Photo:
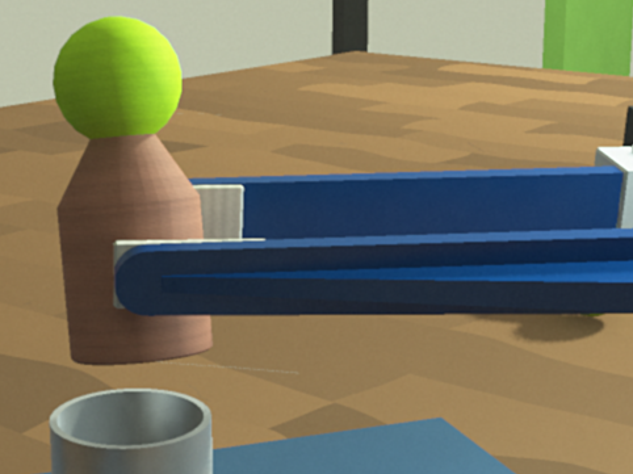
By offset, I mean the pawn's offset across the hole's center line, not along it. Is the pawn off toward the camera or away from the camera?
toward the camera
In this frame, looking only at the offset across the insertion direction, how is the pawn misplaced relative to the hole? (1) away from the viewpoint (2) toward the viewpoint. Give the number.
2
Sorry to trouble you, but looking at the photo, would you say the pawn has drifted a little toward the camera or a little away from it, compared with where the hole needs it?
toward
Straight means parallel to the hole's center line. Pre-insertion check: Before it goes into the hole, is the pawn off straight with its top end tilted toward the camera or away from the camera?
Its top end is tilted 11° away from the camera.
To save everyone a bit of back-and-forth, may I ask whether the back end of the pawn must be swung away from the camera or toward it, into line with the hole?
Toward
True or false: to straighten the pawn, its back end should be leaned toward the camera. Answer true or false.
true
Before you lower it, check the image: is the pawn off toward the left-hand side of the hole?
No
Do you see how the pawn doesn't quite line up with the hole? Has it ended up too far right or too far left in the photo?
It's ended up too far right.
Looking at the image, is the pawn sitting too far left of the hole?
No
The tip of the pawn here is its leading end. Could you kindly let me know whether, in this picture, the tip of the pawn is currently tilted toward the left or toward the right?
The tip is tilted toward the right.
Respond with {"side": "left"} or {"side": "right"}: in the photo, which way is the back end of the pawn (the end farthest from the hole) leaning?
{"side": "left"}
